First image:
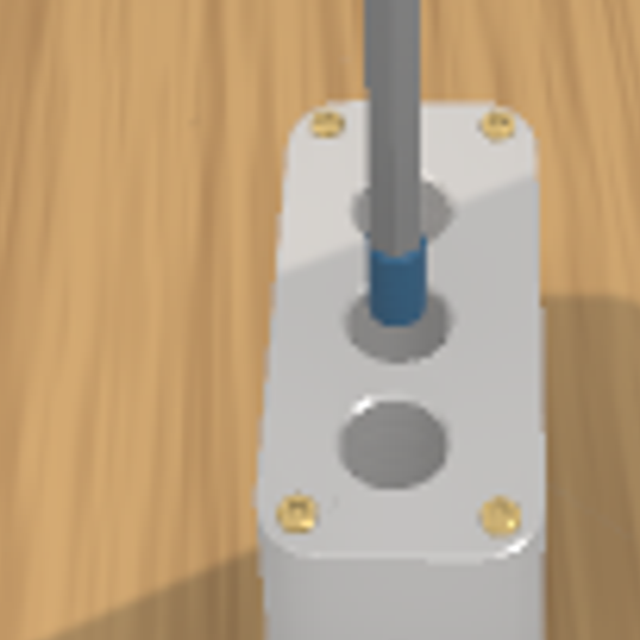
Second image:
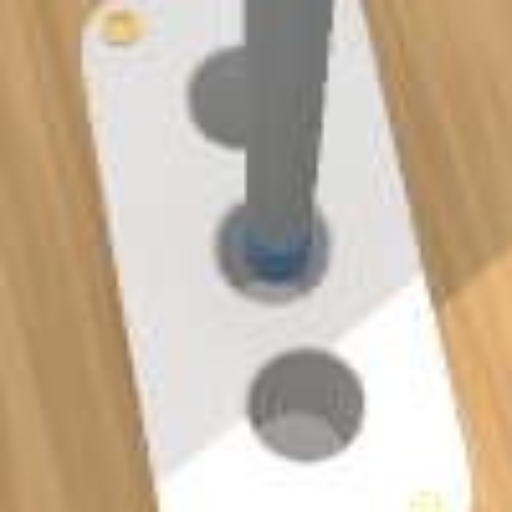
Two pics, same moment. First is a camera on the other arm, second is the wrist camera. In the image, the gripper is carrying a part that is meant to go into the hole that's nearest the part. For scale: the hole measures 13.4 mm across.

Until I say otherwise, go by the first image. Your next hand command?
It's lined up and straight, so guide it straight in.
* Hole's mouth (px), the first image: (398, 318)
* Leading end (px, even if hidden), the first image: (397, 309)
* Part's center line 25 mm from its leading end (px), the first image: (394, 178)
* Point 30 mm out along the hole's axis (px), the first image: (393, 158)
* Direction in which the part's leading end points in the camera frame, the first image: [0.01, 0.79, 0.61]
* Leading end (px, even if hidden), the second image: (277, 255)
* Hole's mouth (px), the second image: (274, 245)
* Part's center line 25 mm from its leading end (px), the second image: (280, 192)
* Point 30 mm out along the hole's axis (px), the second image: (278, 167)
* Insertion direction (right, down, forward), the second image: [0.00, 0.49, 0.87]
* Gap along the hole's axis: 0.0002 m
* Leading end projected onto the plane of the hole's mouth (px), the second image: (277, 256)
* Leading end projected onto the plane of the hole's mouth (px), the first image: (397, 310)

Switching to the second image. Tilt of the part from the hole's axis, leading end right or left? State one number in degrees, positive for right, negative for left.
0

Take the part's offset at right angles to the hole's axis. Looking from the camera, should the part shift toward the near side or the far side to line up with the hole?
Far side
